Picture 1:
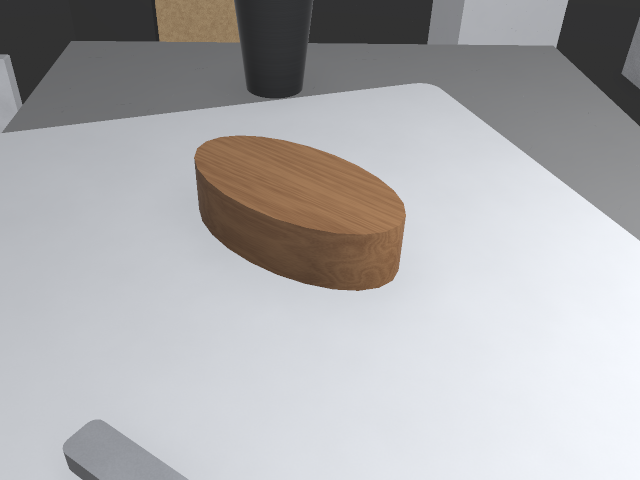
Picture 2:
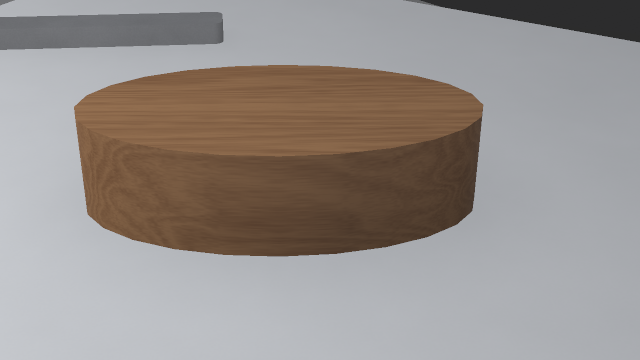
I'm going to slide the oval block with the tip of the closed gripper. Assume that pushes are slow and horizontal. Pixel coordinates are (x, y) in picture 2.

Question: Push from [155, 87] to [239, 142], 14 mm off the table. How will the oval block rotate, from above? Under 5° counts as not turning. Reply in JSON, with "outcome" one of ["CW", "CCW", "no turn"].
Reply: {"outcome": "no turn"}
